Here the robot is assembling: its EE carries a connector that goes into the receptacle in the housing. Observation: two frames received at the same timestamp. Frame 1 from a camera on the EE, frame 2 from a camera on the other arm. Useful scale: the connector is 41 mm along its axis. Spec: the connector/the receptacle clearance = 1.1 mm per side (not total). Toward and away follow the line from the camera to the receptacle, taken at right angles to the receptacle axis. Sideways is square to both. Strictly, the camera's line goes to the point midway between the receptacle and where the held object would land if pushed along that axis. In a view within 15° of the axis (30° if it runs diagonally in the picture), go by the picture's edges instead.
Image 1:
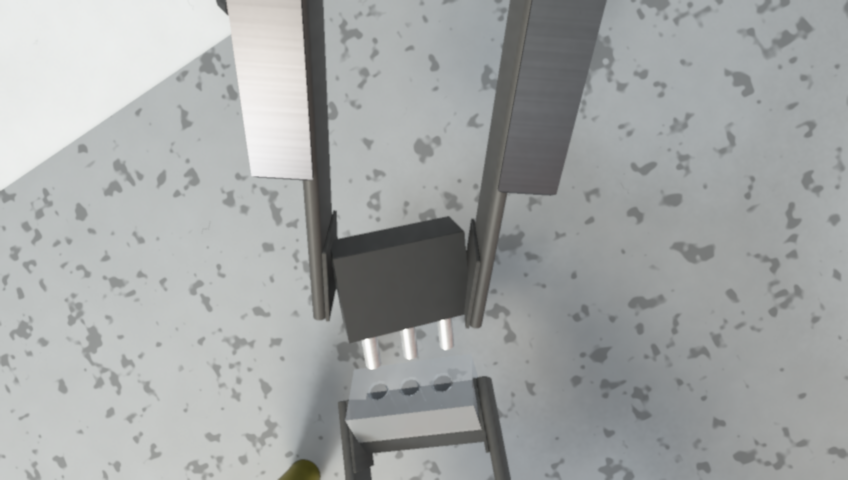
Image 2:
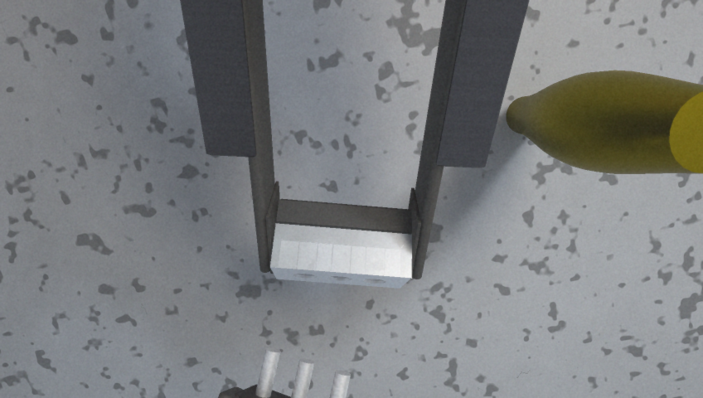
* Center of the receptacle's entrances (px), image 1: [409, 386]
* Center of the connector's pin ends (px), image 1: [411, 354]
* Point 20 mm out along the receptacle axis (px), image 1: [394, 351]
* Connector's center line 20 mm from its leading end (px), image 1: [403, 300]
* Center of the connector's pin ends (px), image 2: [307, 361]
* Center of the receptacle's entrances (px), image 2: [339, 278]
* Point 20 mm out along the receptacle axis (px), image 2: [335, 338]
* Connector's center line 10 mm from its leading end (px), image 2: [299, 394]
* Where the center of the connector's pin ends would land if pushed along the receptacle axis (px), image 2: [315, 272]
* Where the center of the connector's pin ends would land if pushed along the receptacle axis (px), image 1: [431, 404]

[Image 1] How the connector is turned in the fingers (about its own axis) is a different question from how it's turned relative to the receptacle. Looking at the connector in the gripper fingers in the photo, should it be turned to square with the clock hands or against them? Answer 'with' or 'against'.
with

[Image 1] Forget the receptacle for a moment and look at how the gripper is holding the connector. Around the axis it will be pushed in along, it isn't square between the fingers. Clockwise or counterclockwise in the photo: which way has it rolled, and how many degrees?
counterclockwise, 15.7 degrees

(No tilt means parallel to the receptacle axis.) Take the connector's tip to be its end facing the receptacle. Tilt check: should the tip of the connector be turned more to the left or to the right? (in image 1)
right

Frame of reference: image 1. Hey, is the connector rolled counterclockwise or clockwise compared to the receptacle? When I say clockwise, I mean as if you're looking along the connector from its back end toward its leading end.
Counterclockwise

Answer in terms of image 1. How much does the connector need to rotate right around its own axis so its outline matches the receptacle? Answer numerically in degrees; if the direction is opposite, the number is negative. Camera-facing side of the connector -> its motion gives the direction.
-20.9

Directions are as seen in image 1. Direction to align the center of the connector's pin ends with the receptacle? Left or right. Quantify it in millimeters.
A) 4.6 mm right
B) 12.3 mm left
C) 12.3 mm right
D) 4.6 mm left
D

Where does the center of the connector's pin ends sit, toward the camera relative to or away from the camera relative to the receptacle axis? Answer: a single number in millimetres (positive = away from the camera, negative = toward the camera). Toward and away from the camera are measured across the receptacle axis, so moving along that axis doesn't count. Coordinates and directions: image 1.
-11.1

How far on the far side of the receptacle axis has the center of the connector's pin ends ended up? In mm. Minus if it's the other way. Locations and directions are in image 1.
-11.1

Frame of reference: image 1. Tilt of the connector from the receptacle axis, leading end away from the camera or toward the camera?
Toward

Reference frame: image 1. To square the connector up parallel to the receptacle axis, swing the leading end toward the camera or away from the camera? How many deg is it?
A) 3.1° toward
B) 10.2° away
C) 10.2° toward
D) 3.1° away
B
